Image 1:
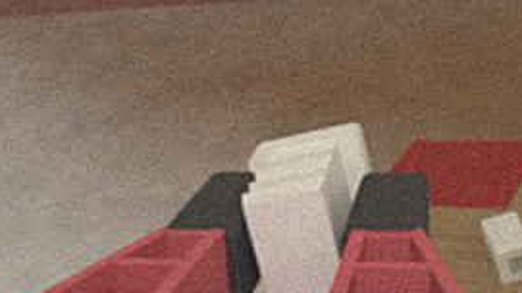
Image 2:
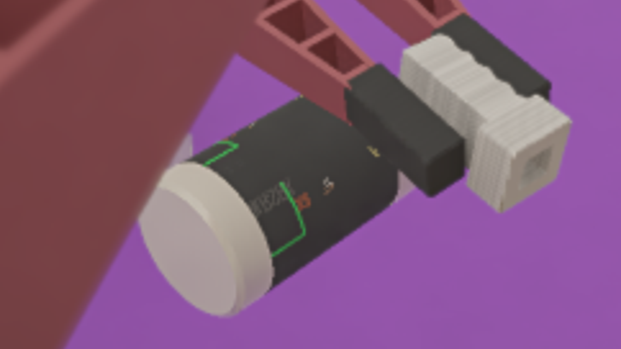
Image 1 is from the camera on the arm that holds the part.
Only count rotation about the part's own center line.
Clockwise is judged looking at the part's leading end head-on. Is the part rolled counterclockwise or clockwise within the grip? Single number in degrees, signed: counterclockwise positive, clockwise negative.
-11.7
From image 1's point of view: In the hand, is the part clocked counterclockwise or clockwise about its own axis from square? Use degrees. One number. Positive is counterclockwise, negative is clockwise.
11.7
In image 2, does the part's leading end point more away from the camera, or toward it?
toward
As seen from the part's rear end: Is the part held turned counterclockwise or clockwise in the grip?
counterclockwise
